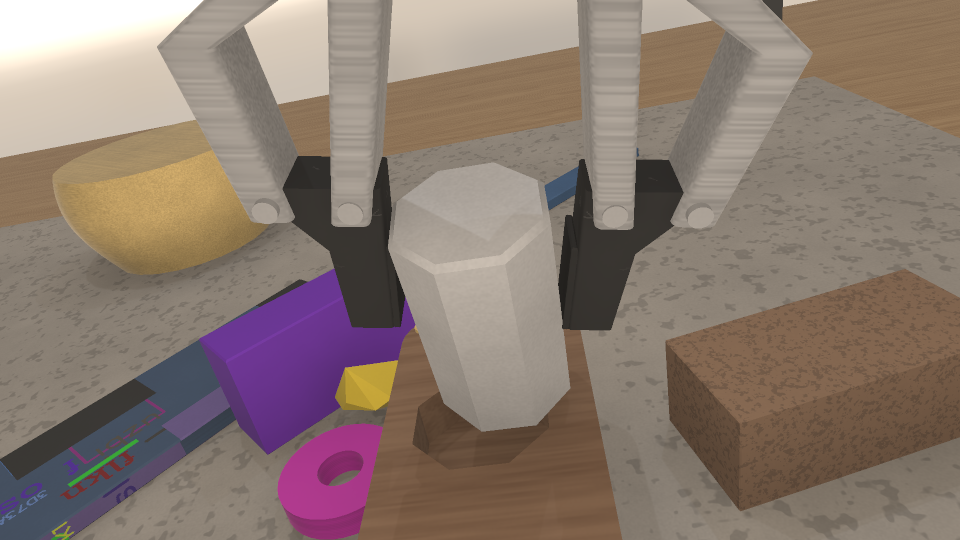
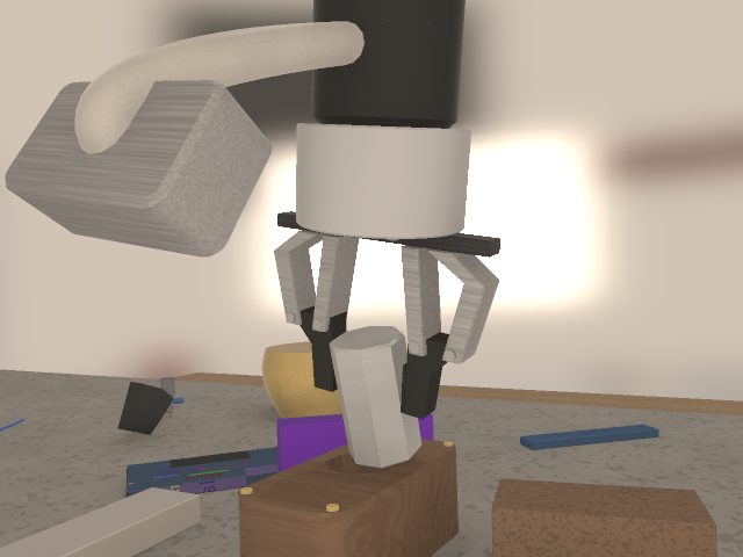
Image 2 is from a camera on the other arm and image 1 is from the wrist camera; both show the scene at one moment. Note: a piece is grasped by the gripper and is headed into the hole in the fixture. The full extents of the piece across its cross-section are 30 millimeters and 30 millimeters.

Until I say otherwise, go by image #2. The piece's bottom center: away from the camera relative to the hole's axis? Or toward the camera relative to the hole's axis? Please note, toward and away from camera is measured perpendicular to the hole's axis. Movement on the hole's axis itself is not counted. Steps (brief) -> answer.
Image #2: bottom at [385, 450], hole at [362, 462]
Image #1: bottom at [505, 377], hole at [480, 416]
Let g be the gap along the axis, d the offset away from image #2's camera, and s the offset to the right in image #2
s ≈ 10.1 mm
In image #2 it looks 4.7 mm out along the axis: 0.96 g + 0.27 d - 0.01 s = 4.7
In image #1 it looks 7.5 mm out along the axis: 0.76 g + 0.6 d + 0.24 s = 7.5
Solving: g = 4.1 mm, d = 3.3 mm
Final answer: away
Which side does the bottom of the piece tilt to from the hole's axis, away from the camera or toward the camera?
away
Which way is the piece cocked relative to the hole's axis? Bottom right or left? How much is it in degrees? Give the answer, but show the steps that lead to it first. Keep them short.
Bottom at [385, 450]
50 mm back along its center line: [367, 343]
If it were straight, that would be at [381, 336]
The difference has a component of 15.2 px left
At about 2.32 px/mm, that's 15.2 / 2.32 = 6.6 mm
Its upper end leans asin(6.6 / 50) = 8° that way, so its bottom points right
Final answer: right, 8°
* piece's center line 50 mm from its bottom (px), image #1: [469, 221]
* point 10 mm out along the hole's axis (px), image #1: [472, 383]
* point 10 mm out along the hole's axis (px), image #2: [362, 439]
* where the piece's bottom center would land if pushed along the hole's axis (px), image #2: [385, 459]
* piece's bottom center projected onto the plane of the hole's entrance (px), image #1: [508, 390]
